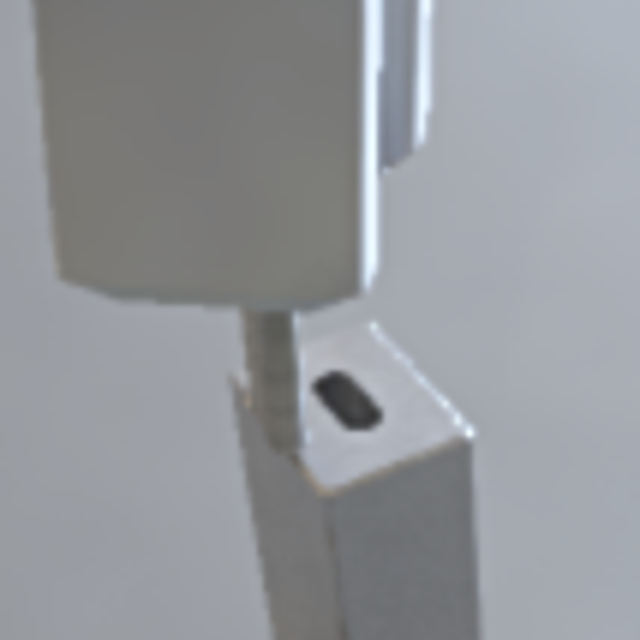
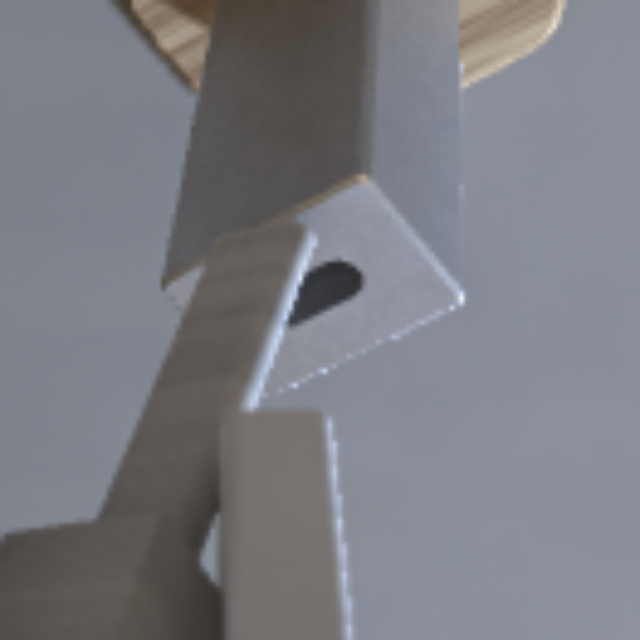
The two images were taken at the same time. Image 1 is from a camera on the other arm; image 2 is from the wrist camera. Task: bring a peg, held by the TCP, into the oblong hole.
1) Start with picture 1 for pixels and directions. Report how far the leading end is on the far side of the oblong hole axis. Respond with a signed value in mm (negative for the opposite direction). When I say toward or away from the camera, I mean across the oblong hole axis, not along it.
-2
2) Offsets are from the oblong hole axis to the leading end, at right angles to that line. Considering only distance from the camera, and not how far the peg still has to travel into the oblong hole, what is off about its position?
It is too close to the camera
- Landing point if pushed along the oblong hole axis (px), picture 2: (264, 236)
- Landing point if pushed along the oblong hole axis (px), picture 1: (279, 426)
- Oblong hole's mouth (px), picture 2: (311, 294)
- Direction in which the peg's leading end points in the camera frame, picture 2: [0.29, -0.59, 0.75]
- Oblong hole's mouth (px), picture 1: (347, 401)
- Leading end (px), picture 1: (278, 417)
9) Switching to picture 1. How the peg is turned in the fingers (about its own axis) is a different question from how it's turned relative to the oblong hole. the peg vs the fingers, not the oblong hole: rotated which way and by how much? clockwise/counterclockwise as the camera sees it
counterclockwise, 29.1°
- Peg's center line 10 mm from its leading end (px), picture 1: (269, 323)
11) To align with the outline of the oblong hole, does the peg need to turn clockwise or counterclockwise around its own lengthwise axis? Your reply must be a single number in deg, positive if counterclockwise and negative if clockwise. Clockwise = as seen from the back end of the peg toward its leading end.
9.2
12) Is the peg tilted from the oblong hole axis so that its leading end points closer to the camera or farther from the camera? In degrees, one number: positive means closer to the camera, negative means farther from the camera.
-10.9
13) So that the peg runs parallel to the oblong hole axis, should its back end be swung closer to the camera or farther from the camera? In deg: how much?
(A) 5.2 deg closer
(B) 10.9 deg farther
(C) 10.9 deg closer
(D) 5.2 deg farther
B
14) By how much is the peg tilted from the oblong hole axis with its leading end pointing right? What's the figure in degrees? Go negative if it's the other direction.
-1.7
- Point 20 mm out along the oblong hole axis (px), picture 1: (325, 167)
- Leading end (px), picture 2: (263, 244)
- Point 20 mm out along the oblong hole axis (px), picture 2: (292, 511)
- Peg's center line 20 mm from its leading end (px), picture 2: (174, 470)
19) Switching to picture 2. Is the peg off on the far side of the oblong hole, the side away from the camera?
No
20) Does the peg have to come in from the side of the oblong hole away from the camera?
No
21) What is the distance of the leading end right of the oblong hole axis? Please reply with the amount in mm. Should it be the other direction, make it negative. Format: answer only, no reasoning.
-3
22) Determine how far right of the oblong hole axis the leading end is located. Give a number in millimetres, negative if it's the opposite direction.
-3
